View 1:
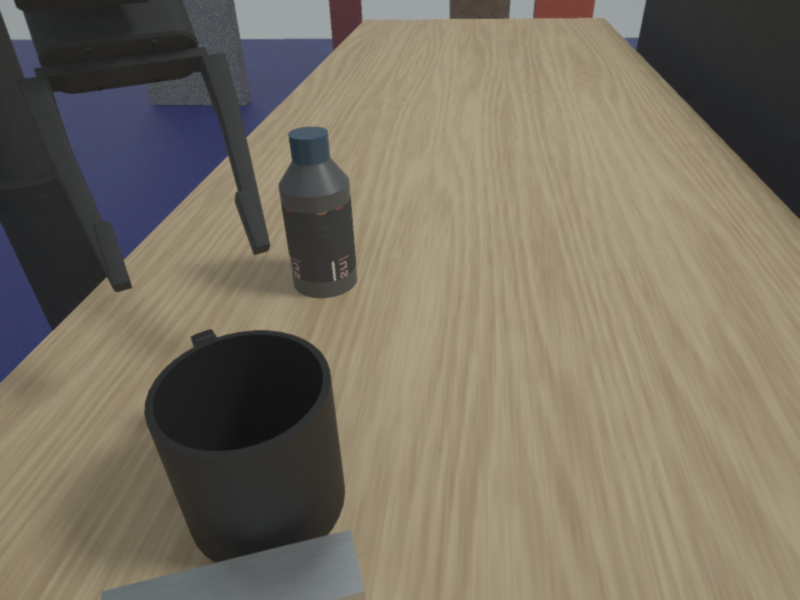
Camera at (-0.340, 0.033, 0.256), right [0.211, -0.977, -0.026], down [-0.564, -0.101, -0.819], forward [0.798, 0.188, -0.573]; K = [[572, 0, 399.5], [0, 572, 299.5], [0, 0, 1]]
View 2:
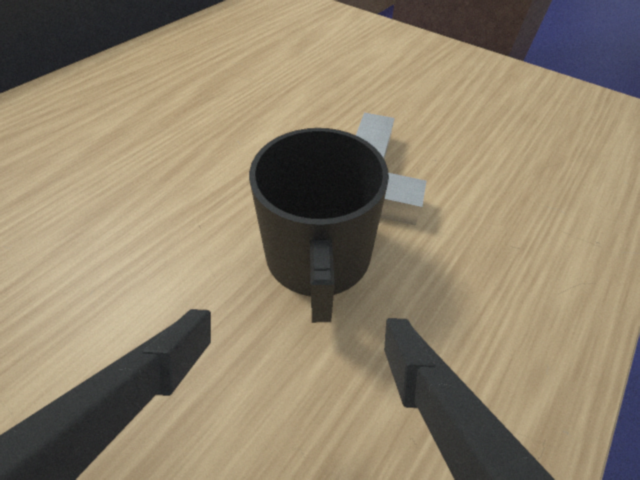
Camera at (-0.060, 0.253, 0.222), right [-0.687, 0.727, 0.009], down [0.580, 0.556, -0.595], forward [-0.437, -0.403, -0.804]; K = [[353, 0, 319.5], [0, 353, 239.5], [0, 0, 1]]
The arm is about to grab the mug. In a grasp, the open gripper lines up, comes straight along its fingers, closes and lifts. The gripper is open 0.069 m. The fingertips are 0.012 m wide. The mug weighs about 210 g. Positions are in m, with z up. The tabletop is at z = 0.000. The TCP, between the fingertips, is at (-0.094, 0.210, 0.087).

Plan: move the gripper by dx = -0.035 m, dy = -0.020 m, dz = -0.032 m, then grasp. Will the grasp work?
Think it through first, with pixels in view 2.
Open fingertips: (255, 280) and (384, 286)
Their height above the table: 0.056 m
Way in: clear.
The fingers overlap it by 0.012 m from their tips.
Width at the pads: 0.012 m
Once gripped, the pads press on it head-on.
Weight: about 210 g
Center of mass: (318, 228)
The pads can hold that.
Answer: Yes.
